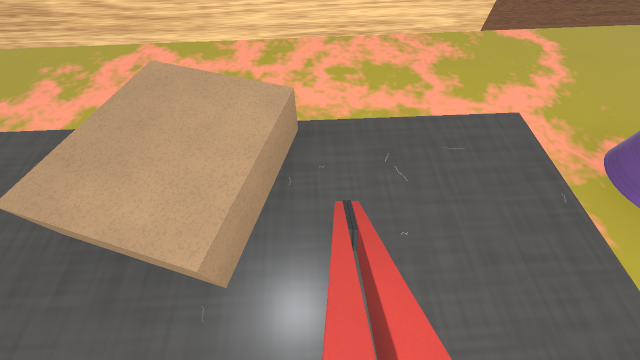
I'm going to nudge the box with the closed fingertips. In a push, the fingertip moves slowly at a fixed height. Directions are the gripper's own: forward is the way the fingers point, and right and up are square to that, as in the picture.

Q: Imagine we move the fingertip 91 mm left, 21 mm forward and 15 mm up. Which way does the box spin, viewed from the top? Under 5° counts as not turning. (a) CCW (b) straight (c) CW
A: b

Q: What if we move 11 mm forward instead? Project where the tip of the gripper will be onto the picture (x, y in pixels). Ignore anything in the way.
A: [344, 199]

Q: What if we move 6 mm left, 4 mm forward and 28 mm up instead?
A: [336, 156]

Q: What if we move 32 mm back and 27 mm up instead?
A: [356, 186]

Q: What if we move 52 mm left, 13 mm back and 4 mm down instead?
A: [244, 227]
